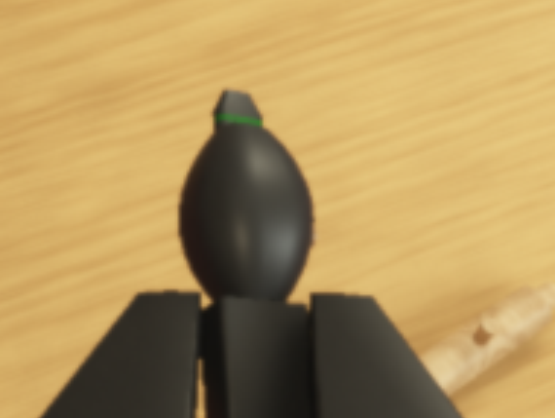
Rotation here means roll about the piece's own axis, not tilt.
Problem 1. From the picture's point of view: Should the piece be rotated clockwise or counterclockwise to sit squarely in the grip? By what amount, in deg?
Counterclockwise, 28°
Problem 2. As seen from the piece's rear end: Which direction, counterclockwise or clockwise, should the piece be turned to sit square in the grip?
Counterclockwise
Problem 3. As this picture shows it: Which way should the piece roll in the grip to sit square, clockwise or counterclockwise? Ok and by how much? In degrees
Counterclockwise, 28°
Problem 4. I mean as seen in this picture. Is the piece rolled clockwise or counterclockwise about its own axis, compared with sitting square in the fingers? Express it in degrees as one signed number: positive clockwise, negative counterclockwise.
+28
